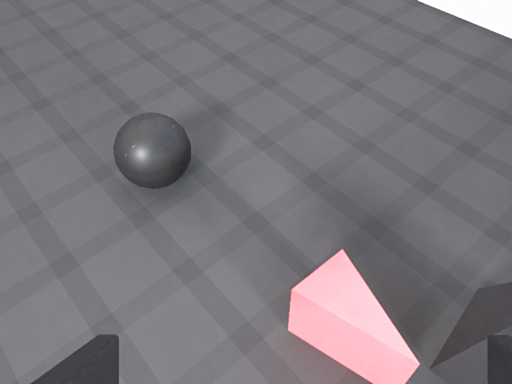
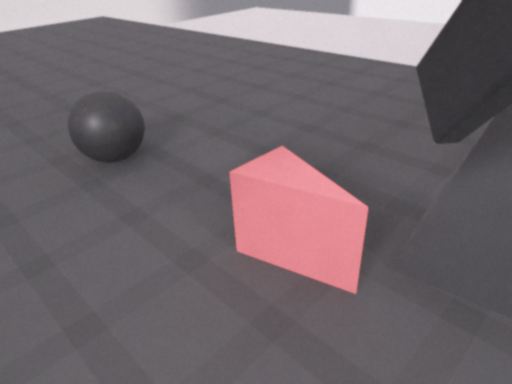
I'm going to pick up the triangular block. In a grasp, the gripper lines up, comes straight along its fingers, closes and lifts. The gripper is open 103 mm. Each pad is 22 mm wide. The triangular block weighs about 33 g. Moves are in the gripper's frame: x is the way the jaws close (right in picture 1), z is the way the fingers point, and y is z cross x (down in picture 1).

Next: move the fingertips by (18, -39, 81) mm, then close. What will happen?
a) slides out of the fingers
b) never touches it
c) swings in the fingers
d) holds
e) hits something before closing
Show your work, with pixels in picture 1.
Open fingertips: (215, 220) and (436, 219)
Their height above the table: 49 mm
Way in: clear.
Between the pads: nothing. They close 3 mm to the side of it.
Answer: b

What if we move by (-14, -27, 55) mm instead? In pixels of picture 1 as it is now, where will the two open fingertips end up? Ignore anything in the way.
(129, 252) and (381, 251)

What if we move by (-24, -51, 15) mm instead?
(59, 192) and (382, 190)

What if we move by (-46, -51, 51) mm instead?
(48, 195) and (304, 194)

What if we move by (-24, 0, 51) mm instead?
(102, 321) and (360, 321)

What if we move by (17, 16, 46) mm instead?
(203, 366) and (471, 367)
